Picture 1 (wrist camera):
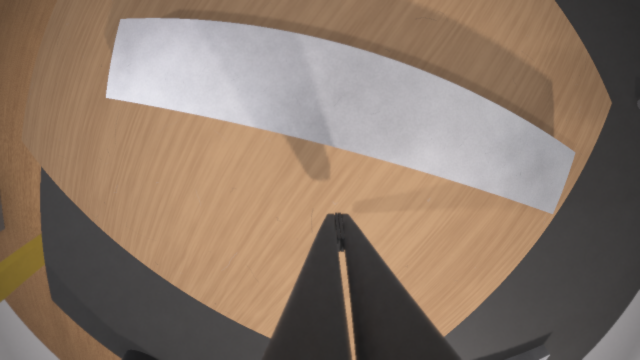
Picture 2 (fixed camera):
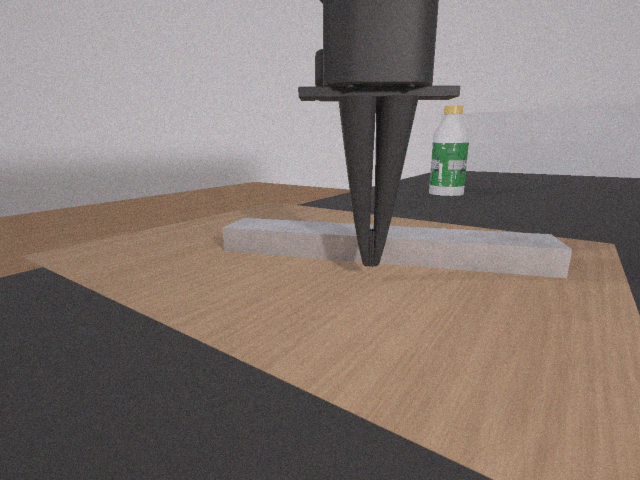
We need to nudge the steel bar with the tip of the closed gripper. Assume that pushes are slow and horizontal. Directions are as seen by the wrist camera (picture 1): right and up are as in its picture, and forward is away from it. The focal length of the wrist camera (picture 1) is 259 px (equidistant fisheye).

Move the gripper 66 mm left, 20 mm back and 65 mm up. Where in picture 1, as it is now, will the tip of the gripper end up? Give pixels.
(197, 81)

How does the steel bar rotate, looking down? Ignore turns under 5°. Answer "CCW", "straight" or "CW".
CW
